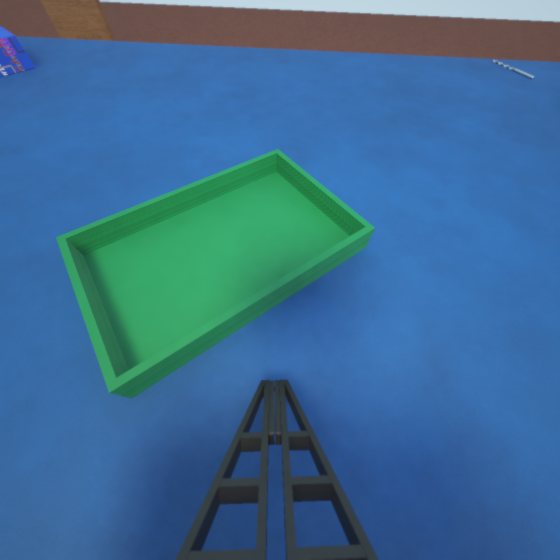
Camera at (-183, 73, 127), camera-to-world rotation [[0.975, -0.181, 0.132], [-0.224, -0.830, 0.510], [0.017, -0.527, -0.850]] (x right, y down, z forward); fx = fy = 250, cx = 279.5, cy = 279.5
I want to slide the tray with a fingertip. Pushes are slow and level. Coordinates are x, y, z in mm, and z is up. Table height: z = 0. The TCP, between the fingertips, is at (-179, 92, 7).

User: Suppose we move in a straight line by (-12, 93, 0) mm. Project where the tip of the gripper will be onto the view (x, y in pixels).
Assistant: (224, 235)

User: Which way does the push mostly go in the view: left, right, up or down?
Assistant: up

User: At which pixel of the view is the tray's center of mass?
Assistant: (224, 247)

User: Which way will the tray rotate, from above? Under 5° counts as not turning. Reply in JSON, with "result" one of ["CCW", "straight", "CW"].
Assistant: {"result": "straight"}
